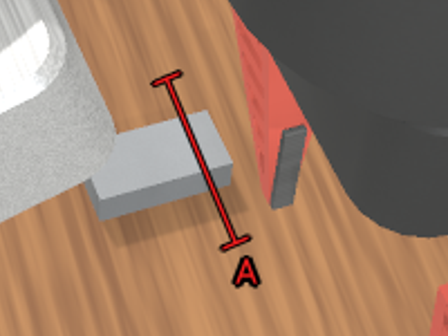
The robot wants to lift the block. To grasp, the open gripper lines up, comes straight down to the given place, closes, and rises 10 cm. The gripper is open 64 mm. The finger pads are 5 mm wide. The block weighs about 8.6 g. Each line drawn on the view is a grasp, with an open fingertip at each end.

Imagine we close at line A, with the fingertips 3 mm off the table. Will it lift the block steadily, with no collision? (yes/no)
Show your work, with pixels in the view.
Open fingertips: [166, 78] and [235, 243]
Way in: clear.
The fingers overlap it by 8 mm from their tips.
Width at the pads: 20 mm
Once gripped, the pads press on it head-on.
Weight: about 8.6 g
Center of mass: [153, 165], 15 mm horizontally from the middle of where it's gripped
The pads can hold that.
Answer: yes
